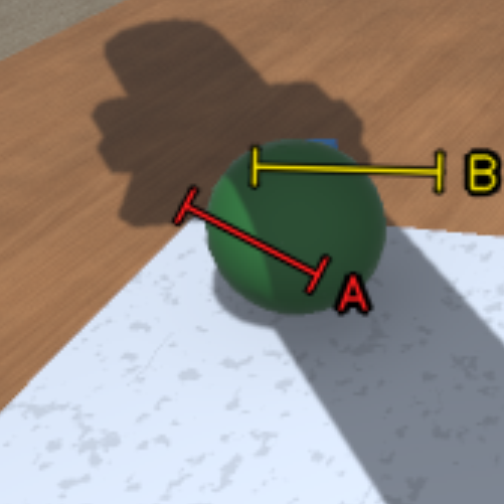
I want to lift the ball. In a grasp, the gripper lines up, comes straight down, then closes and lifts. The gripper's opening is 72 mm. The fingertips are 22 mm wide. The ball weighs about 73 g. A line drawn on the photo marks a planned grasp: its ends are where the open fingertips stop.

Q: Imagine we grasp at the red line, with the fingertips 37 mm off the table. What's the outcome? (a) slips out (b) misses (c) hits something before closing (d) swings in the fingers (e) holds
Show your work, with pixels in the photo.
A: Open fingertips: (185, 205) and (317, 274)
Way in: clear.
The fingers overlap it by 22 mm from their tips.
Width at the pads: 55 mm
Once gripped, the pads press on it about 20° from head-on.
Weight: about 73 g
Center of mass: (298, 227), 19 mm horizontally from the middle of where it's gripped
The pads can hold that.
Answer: e
